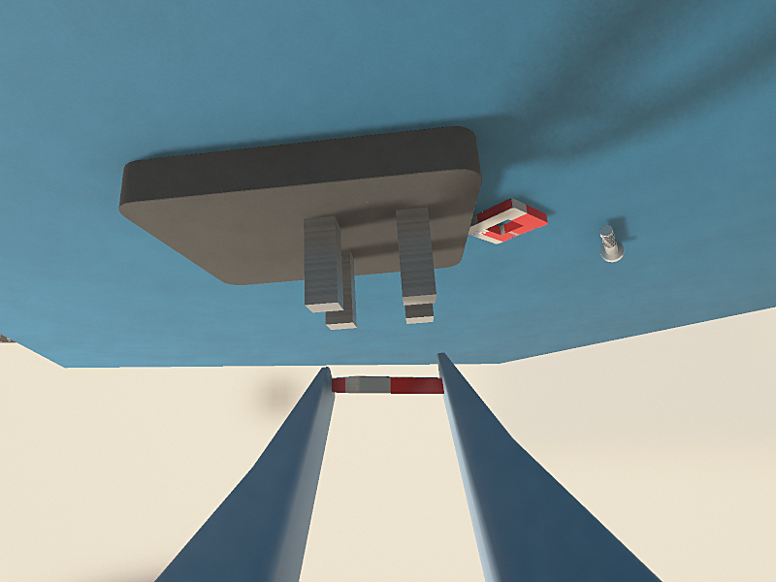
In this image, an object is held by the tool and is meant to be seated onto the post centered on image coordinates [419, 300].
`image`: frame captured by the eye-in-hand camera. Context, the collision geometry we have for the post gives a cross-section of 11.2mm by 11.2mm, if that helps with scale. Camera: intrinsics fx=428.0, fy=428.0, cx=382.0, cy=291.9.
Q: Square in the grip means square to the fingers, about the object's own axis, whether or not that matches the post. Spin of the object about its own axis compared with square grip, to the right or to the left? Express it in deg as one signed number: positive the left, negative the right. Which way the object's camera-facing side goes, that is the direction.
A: -25.9
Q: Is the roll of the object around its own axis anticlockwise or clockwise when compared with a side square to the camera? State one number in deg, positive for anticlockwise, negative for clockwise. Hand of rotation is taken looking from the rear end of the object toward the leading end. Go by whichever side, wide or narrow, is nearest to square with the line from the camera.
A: -21.6
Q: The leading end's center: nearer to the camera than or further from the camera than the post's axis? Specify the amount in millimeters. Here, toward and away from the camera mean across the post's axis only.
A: Nearer, 3.8 mm
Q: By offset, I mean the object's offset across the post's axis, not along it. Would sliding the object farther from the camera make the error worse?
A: No
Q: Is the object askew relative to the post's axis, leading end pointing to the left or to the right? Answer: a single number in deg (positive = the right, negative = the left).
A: +4.2
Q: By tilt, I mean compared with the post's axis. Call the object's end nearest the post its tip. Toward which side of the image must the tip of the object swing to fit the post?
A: Left
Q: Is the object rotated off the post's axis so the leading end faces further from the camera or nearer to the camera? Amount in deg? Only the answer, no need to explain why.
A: Nearer, 3.2 deg
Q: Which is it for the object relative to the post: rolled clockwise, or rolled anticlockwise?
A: Clockwise
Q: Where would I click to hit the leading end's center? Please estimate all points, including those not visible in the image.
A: (385, 377)
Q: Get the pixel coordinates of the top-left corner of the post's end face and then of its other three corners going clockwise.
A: (402, 297), (436, 294), (435, 302), (403, 305)
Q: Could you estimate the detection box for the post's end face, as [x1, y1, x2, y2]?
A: [402, 294, 436, 305]
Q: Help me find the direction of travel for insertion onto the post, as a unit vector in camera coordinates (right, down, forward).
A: [-0.06, -0.96, 0.28]
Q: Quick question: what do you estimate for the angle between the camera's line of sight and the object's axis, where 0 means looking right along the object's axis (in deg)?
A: 88.6 deg
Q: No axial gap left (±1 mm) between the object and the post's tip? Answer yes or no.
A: No
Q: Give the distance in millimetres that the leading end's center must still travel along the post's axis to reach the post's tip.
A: 25.7 mm
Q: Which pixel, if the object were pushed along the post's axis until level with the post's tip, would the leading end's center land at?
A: (380, 300)
